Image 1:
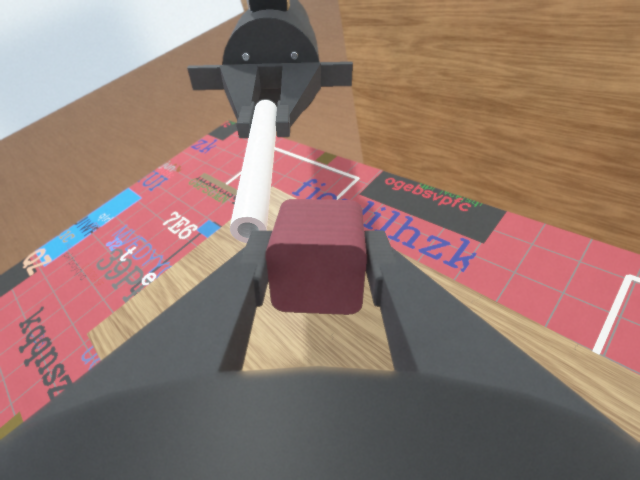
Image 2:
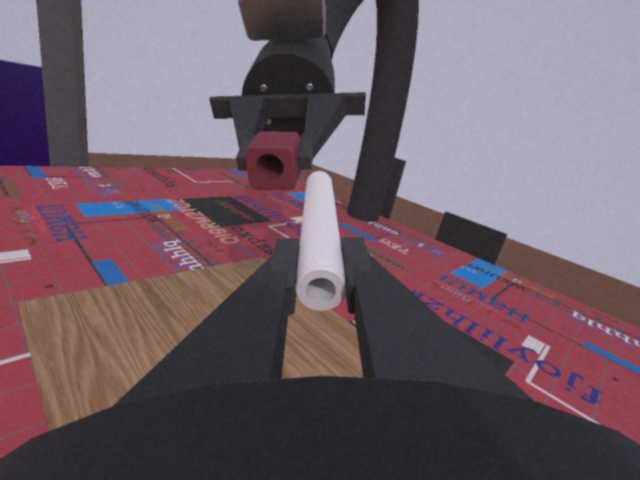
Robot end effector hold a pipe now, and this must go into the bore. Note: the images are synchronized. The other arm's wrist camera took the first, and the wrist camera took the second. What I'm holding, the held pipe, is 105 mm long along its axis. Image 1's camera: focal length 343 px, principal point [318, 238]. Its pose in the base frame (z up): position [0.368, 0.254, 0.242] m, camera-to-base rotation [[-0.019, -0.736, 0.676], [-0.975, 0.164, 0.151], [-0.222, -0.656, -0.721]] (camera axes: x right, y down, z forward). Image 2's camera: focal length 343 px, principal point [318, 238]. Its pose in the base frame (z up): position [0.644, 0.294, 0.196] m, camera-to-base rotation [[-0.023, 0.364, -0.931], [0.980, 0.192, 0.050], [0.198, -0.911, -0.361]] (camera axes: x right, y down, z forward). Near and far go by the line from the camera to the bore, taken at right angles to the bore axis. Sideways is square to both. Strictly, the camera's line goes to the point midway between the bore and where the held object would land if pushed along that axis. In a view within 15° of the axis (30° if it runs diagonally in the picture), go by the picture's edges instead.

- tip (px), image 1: [248, 230]
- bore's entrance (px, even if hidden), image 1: [321, 228]
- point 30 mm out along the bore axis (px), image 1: [325, 190]
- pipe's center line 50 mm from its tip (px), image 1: [259, 160]
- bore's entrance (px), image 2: [269, 167]
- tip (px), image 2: [319, 183]
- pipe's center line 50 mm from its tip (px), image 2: [319, 216]
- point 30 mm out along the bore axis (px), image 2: [256, 191]
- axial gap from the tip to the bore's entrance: 0.0067 m
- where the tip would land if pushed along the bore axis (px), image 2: [320, 178]
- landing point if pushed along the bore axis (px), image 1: [244, 240]
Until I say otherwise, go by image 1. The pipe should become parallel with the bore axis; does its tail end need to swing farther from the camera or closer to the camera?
farther
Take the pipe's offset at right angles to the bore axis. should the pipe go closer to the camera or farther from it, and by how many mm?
closer to the camera, 13.9 mm
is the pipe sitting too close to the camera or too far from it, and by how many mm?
too far from the camera, 13.9 mm
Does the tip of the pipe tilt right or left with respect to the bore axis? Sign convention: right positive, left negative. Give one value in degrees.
9
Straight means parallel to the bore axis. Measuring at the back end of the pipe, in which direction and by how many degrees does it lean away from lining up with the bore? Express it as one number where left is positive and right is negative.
+9°
